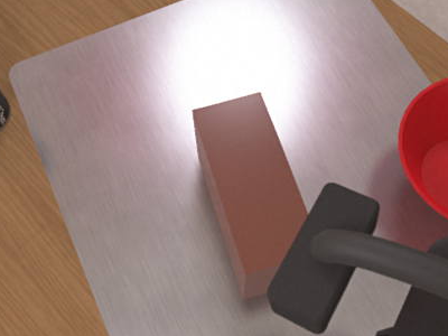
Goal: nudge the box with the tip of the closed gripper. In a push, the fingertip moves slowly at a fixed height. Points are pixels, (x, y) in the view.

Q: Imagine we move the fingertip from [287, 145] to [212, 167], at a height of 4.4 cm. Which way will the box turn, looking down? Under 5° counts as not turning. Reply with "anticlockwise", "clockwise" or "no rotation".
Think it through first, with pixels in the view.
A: In the view, it goes mostly left.
The center of mass is at [251, 198].
The push's line passes above the center of mass.
Pushing left, above the center of mass, turns it counterclockwise.
Answer: anticlockwise
